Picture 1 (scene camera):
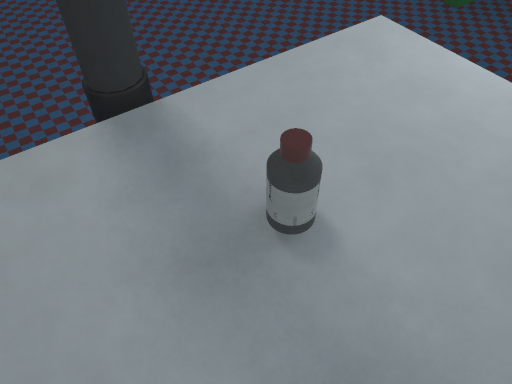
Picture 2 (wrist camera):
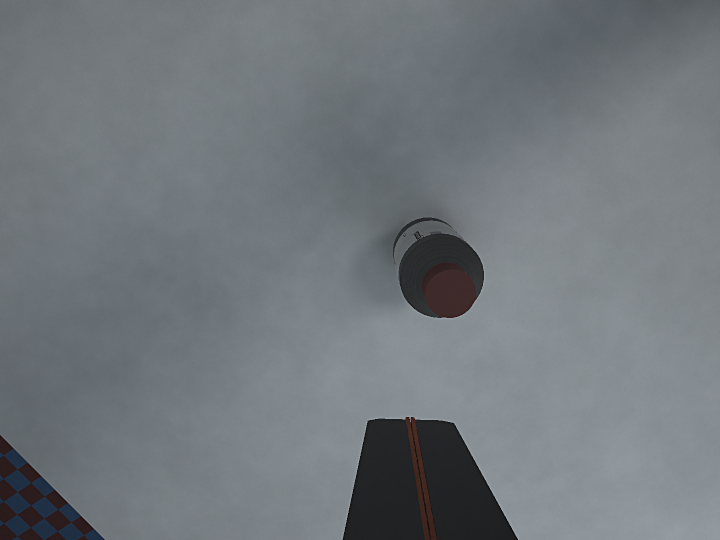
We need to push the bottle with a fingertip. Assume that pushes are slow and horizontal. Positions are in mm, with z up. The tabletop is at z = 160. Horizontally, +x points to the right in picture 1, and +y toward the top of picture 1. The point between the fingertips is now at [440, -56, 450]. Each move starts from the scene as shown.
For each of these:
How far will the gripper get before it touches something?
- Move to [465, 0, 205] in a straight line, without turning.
About 191 mm
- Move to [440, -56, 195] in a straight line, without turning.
All the way
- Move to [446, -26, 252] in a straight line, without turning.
All the way
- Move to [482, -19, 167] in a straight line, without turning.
About 188 mm
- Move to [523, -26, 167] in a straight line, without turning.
About 280 mm
